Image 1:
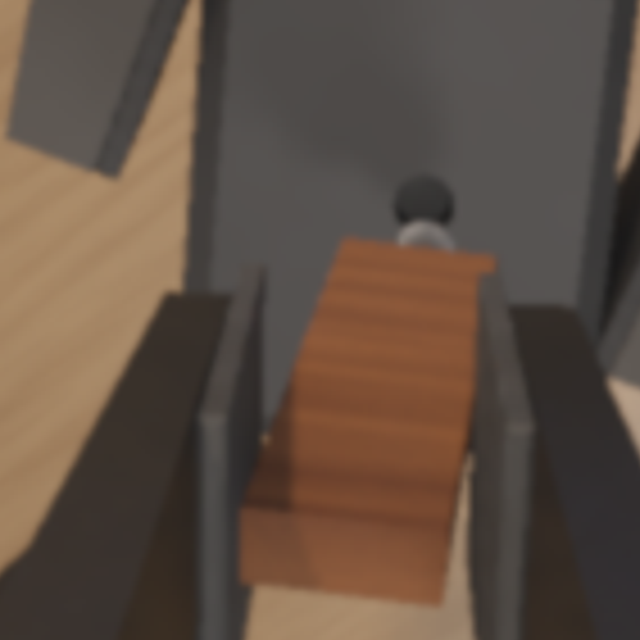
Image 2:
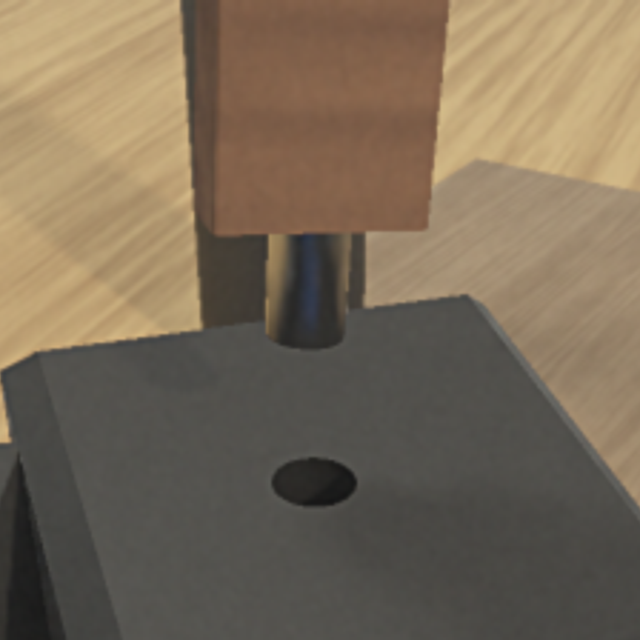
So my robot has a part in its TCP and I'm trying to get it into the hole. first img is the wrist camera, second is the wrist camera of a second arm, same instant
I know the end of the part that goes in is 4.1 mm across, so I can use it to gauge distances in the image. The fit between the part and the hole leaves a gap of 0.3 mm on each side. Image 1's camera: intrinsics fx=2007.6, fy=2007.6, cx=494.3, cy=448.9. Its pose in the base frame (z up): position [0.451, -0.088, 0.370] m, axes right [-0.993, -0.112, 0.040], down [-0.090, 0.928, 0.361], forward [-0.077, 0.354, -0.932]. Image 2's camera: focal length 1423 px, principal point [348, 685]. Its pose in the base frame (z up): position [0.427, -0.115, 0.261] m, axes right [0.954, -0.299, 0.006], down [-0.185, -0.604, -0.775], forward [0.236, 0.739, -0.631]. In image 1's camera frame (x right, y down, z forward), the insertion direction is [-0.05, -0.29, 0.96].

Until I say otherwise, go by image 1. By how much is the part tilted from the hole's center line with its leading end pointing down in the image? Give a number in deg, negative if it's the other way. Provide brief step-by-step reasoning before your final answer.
Leading end at [424, 248]
30 mm back along its center line: [379, 417]
If it were straight, that would be at [434, 349]
The difference has a component of 68.9 px down in the image
At about 16.46 px/mm, that's 68.9 / 16.46 = 4.2 mm
Its tail end leans asin(4.2 / 30) = 8° that way, so its leading end points up in the image
So: -8

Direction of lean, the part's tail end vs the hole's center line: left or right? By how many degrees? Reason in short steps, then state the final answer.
Leading end at [424, 248]
30 mm back along its center line: [379, 417]
If it were straight, that would be at [434, 349]
The difference has a component of 55.9 px left
At about 17.05 px/mm, that's 55.9 / 17.05 = 3.3 mm
Its tail end leans asin(3.3 / 30) = 6° that way, so its leading end points right
So: left, 6°

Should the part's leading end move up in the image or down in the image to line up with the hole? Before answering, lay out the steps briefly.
Leading end at [424, 248], hole at [424, 205]
Gap along the axis ≈ 7.9 mm
Pushed straight in, it lands at [422, 228]
Its miss has a component of 22.6 px down in the image
Scale that way ≈ 12.99 px/mm
Offset = 22.6 / 12.99 = 1.7 mm
So: up

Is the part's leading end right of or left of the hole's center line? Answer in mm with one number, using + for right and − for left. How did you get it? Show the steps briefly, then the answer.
Leading end at [424, 248], hole at [424, 205]
Gap along the axis ≈ 7.9 mm
Pushed straight in, it lands at [422, 228]
Its miss has a component of 1.8 px left
Scale that way ≈ 13.12 px/mm
Offset = 1.8 / 13.12 = 0.1 mm
So: -0.1

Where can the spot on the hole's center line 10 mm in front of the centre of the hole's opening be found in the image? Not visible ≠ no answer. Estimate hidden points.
[426, 230]

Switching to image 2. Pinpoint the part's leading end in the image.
[304, 336]

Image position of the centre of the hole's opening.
[314, 482]

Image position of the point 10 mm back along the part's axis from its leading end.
[315, 133]

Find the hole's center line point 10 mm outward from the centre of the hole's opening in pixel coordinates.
[315, 315]

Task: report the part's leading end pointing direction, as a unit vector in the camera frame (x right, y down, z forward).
[-0.07, 0.83, 0.55]

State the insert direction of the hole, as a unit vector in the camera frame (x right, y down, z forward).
[-0.02, 0.73, 0.68]

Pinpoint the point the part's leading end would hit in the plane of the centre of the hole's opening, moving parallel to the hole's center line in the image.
[304, 464]

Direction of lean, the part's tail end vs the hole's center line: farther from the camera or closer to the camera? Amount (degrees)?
farther, 10°

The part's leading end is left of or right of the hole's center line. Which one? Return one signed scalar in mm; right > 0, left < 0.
-0.5
